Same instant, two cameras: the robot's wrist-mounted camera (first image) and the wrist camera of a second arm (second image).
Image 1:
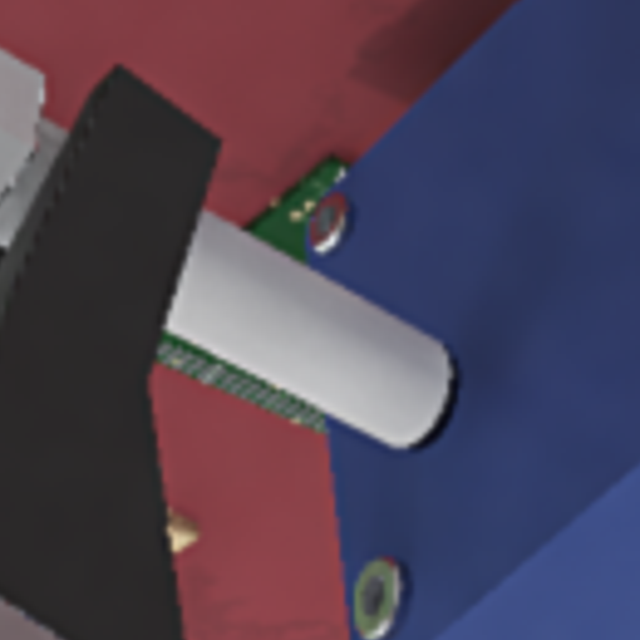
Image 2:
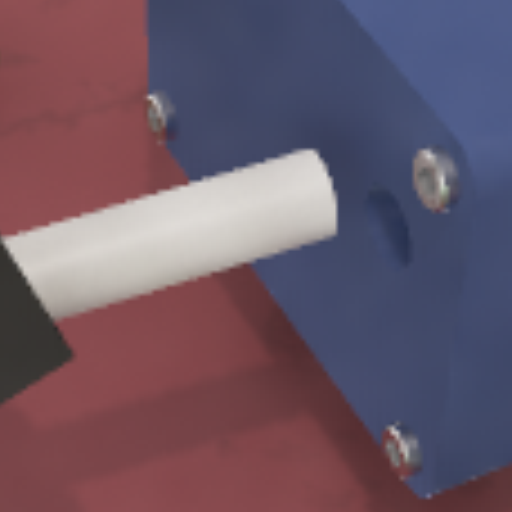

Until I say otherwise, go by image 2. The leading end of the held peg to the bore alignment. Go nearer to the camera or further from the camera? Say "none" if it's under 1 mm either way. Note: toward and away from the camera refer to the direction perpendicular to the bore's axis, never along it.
none
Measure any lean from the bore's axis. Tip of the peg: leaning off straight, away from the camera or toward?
Toward
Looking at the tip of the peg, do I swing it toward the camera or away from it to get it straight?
Away
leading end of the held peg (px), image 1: (412, 391)
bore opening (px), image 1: (426, 395)
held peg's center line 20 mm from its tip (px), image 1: (245, 300)
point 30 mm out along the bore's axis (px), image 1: (158, 300)
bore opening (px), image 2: (388, 228)
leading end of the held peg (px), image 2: (320, 192)
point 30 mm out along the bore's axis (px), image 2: (122, 321)
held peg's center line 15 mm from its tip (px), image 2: (181, 234)
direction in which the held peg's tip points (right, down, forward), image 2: [0.93, -0.32, 0.20]
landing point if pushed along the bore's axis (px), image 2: (372, 175)
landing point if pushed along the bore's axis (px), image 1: (462, 408)
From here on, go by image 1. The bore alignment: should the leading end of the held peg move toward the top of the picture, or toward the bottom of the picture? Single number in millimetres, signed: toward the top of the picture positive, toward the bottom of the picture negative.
+0.1
